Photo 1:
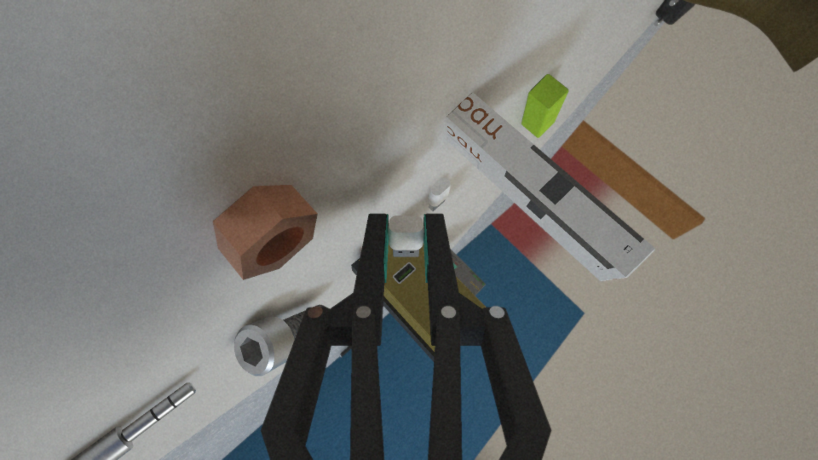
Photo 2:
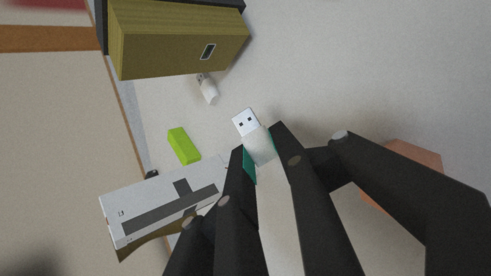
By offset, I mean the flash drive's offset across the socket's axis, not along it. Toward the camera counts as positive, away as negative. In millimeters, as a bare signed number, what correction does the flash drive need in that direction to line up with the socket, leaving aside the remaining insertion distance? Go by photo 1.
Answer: -3
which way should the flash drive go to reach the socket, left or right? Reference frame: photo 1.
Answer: right
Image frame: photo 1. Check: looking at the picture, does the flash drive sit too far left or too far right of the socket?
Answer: Too far left
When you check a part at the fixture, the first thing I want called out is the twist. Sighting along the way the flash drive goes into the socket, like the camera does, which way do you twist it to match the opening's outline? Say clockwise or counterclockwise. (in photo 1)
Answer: counterclockwise
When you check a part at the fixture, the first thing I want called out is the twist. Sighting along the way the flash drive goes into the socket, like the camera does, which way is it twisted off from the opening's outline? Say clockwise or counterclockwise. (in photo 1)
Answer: clockwise
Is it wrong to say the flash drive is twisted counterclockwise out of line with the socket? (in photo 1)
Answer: Yes
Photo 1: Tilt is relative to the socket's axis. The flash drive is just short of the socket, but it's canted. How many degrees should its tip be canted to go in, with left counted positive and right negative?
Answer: +6°
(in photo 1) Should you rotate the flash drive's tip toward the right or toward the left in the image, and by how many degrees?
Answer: Toward the left, 6°
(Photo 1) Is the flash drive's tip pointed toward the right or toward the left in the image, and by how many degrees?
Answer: Toward the right, 6°
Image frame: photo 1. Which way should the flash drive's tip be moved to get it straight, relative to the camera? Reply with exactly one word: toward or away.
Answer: away
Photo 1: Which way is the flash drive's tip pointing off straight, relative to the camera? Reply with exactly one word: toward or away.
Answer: toward
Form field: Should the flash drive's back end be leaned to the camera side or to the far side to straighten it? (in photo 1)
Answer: The back end should be leaned 2° to the camera side.
